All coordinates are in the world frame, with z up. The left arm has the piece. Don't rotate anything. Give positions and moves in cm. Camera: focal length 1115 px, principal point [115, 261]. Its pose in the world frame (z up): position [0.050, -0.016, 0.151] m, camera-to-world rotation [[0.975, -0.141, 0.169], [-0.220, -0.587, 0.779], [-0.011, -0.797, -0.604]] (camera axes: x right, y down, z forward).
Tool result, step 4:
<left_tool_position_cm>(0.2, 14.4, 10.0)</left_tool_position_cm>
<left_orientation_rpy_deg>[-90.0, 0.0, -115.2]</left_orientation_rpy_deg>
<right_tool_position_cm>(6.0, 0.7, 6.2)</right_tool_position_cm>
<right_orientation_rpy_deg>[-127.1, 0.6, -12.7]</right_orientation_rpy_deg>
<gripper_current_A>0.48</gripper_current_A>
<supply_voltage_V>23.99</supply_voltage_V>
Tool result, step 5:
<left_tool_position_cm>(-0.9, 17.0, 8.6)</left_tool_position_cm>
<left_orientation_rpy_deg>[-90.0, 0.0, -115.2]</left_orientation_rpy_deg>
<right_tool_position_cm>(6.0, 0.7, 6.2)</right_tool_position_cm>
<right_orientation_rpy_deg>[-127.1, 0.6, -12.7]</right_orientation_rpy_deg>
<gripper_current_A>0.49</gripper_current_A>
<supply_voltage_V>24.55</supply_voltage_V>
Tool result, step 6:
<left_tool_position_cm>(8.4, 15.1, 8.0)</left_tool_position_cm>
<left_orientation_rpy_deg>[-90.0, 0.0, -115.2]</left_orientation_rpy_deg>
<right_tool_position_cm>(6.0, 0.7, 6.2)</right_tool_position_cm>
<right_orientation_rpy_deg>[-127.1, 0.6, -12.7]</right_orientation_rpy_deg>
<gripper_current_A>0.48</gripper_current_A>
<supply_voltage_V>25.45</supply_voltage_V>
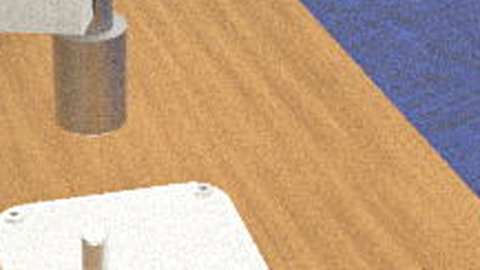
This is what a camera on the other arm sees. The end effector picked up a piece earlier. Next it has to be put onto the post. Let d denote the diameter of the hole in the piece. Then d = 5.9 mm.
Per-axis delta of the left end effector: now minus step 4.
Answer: (8.2, 0.7, -2.0)
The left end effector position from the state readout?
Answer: (8.4, 15.1, 8.0)
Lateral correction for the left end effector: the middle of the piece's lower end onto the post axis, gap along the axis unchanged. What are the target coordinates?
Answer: (8.4, 15.1, 8.0)
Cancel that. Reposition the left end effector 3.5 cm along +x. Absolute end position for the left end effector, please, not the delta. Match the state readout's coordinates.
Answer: (11.9, 15.1, 8.0)
